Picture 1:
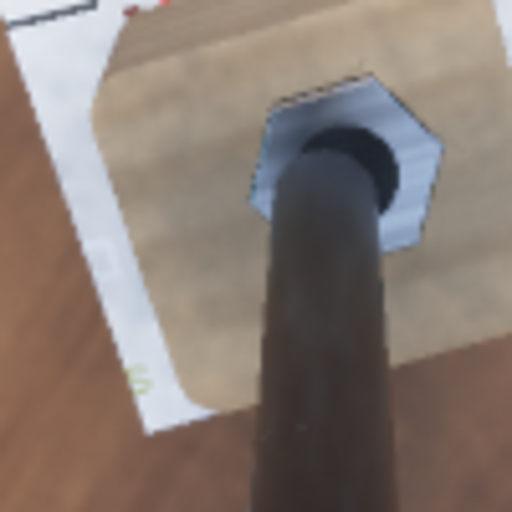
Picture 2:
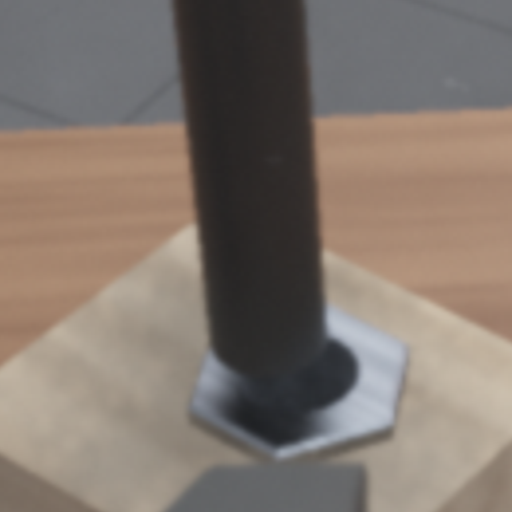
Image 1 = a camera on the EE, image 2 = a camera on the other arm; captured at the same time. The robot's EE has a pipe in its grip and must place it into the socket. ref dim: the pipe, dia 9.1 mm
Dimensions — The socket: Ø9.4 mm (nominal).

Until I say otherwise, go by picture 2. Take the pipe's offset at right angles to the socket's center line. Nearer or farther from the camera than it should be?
farther
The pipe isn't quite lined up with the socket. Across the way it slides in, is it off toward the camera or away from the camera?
away
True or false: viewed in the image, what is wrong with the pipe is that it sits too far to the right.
False
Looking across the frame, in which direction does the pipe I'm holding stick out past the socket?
To the left.
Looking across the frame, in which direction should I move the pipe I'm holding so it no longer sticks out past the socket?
To the right.
